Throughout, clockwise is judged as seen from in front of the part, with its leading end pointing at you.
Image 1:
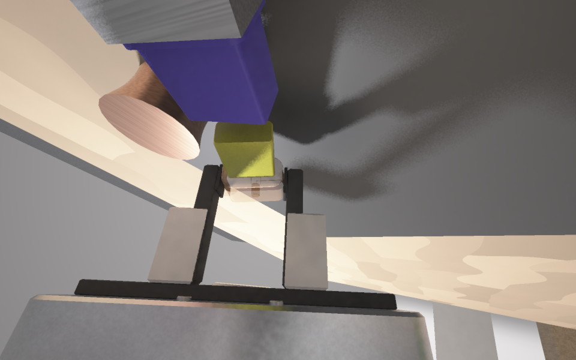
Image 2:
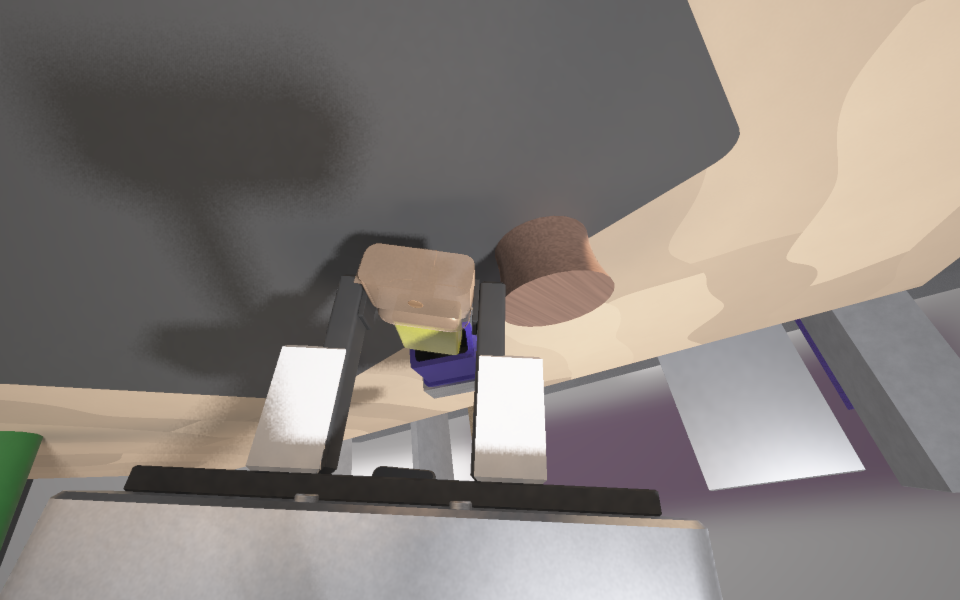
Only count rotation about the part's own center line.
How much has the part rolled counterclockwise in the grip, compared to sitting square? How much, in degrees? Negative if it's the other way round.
+6
